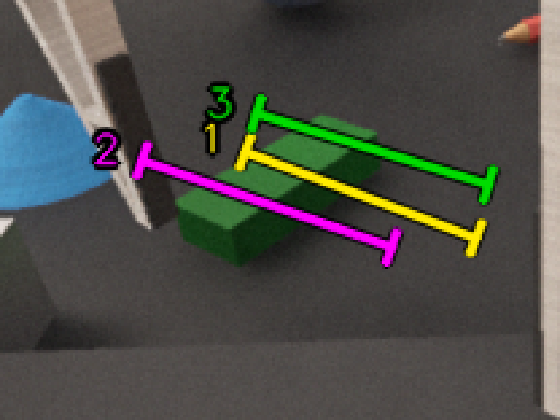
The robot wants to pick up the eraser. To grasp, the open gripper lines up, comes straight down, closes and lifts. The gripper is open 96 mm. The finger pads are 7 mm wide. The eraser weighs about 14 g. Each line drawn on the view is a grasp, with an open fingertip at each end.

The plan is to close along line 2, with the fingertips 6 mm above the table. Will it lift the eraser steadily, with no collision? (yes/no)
yes
